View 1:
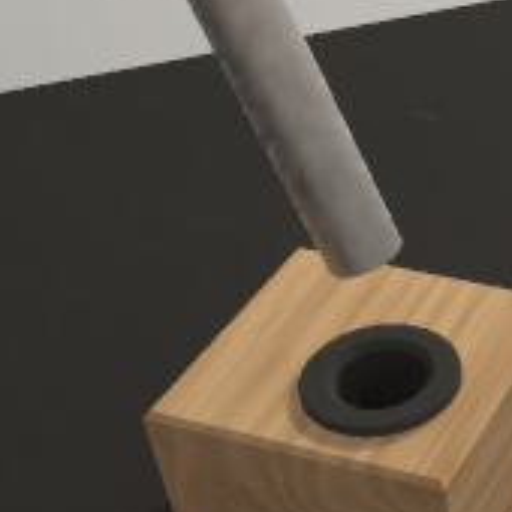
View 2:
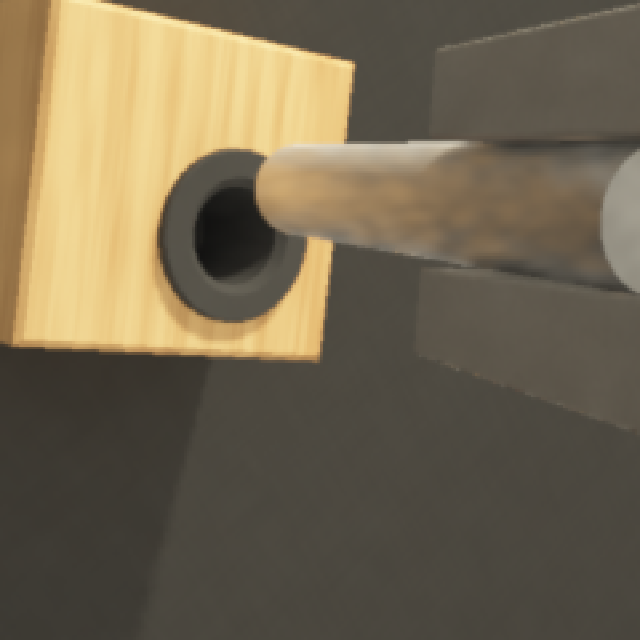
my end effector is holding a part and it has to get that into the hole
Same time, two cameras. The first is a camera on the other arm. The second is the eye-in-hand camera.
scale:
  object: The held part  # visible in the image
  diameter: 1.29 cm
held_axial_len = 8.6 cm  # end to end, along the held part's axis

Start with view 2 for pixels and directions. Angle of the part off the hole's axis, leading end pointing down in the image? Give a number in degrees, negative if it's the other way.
-1

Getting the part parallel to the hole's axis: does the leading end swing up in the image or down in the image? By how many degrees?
1° down

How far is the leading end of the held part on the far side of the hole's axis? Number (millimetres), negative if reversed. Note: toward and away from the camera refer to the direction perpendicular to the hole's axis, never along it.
-3.5

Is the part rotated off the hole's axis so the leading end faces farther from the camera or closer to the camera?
Farther

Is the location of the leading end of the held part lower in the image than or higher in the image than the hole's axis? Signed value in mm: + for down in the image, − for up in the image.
-7.7

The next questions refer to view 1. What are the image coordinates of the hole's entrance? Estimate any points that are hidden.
[380, 372]

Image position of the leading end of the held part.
[365, 254]

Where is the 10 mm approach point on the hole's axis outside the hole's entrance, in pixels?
[371, 327]

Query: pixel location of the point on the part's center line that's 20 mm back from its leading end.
[314, 153]

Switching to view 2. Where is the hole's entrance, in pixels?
[240, 236]

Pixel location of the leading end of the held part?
[298, 189]

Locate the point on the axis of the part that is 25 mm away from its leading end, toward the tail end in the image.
[368, 195]

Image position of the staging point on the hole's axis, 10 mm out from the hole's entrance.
[277, 240]

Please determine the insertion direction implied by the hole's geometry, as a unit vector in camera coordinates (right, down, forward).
[-0.63, -0.10, 0.77]

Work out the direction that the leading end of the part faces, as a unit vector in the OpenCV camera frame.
[-0.39, -0.10, 0.92]

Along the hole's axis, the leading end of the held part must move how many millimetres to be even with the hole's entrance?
18.7 mm

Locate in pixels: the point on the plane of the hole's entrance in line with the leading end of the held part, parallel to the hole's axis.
[225, 185]

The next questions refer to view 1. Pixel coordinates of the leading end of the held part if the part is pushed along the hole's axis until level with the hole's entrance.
[380, 341]
